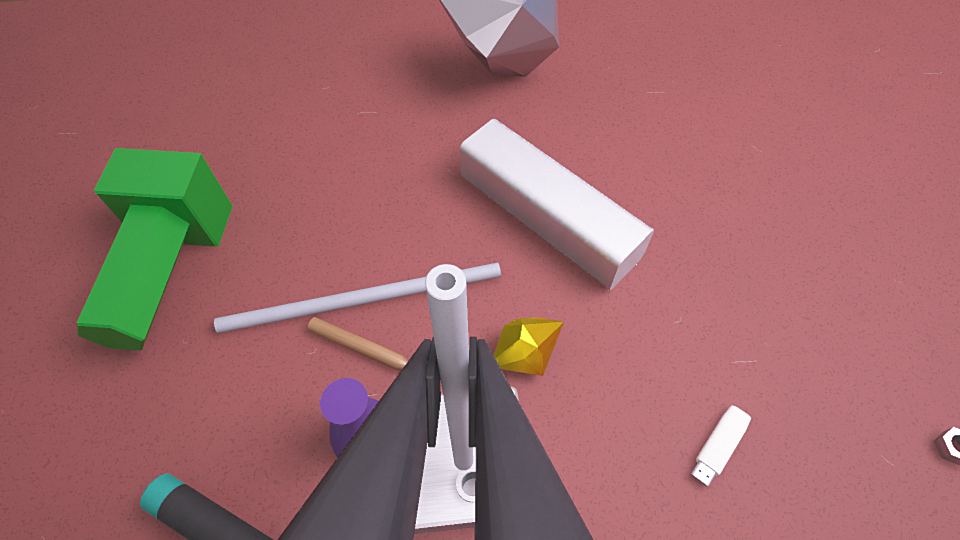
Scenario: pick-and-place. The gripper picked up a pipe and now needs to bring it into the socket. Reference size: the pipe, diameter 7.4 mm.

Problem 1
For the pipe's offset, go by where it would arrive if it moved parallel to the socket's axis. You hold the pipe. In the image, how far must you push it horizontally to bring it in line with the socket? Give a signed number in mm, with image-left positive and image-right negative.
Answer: -3.4 mm

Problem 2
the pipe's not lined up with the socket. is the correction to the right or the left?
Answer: to the right

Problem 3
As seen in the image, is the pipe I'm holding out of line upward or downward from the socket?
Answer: upward

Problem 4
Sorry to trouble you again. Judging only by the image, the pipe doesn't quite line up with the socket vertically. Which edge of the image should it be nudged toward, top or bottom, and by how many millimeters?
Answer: Bottom, 5.6 mm

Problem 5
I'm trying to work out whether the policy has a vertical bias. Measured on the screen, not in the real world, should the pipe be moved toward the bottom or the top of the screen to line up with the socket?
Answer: Bottom
